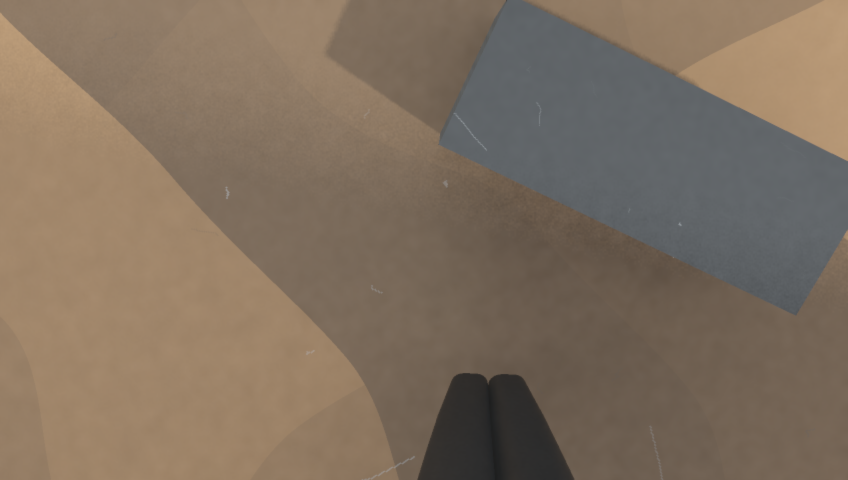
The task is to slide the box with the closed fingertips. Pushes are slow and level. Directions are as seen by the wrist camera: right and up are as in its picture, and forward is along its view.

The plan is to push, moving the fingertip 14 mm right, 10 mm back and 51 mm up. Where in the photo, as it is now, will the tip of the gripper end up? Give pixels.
(567, 140)

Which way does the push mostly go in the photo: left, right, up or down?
up

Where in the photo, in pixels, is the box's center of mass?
(630, 152)

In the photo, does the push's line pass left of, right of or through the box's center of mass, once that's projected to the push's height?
Left of it

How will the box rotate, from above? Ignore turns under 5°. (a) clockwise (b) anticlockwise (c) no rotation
a
